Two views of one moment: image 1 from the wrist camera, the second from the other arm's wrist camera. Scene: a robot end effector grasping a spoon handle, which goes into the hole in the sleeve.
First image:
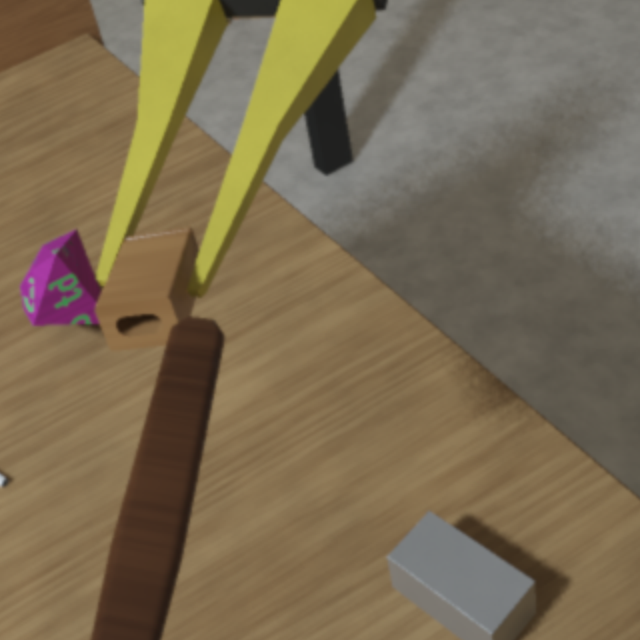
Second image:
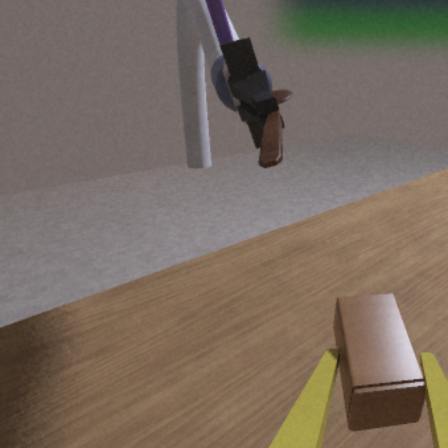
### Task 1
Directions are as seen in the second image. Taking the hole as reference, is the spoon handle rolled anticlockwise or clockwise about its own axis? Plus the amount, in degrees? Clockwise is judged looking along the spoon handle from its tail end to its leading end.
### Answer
Clockwise, 18 deg
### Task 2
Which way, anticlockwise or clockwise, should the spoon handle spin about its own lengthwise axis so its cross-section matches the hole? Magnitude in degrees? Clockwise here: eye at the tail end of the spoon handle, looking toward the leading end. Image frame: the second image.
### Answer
Anticlockwise, 18 deg
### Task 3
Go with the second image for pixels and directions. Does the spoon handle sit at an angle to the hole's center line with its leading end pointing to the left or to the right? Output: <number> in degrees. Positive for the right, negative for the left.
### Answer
0
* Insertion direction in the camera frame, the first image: [0.23, -0.47, 0.85]
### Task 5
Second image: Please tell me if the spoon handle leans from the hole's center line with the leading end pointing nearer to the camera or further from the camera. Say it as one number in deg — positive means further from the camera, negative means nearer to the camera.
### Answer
-1
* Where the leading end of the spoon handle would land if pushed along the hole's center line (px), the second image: (264, 232)
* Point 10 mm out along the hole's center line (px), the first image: (131, 347)
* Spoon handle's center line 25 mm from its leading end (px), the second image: (271, 145)
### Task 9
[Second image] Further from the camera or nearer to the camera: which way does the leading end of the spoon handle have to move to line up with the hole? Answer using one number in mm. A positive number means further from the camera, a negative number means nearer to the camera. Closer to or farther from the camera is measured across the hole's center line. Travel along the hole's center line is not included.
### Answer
42
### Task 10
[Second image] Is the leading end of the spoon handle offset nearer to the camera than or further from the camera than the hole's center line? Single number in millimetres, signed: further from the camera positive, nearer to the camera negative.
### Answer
-42
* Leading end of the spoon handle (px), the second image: (270, 164)
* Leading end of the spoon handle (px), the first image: (200, 322)
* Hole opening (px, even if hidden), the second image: (364, 311)
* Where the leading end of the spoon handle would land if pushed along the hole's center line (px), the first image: (234, 192)
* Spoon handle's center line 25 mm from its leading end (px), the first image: (180, 407)
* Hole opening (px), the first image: (139, 325)
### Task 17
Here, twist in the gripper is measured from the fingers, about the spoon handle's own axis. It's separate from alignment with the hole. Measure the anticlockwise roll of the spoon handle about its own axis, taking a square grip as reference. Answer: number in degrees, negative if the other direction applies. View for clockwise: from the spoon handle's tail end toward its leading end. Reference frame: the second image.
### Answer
0
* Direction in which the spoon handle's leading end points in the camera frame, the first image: [0.22, -0.49, 0.84]
